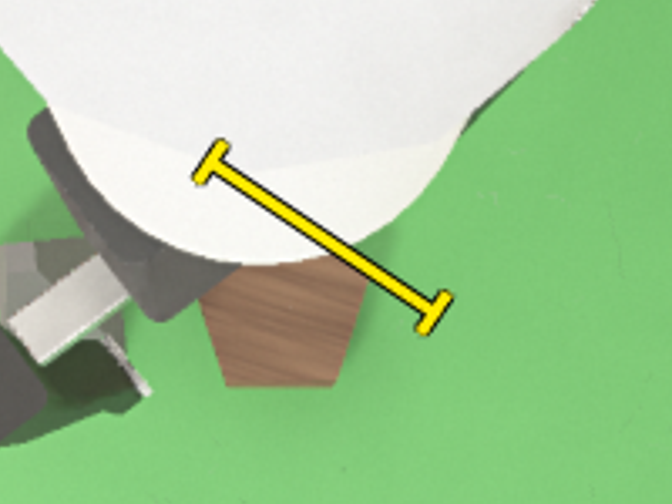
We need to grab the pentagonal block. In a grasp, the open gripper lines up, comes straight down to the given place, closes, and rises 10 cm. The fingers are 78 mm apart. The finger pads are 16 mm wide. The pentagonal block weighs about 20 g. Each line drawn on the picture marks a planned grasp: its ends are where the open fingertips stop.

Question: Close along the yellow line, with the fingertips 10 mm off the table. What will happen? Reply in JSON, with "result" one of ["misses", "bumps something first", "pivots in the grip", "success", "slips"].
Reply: {"result": "success"}
